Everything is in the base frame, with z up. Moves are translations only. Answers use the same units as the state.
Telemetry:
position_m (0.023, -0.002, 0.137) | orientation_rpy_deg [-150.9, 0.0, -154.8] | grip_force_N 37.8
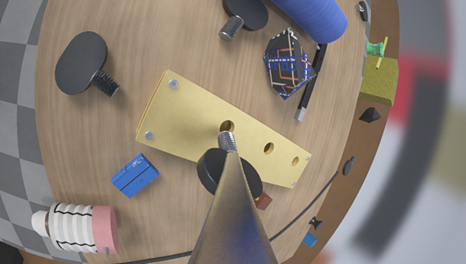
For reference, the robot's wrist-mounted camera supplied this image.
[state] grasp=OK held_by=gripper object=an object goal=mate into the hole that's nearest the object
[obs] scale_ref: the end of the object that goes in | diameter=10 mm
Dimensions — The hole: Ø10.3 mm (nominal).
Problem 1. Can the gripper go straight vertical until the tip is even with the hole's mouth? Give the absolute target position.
(0.023, -0.002, 0.132)

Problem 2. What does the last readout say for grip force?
37.8 N
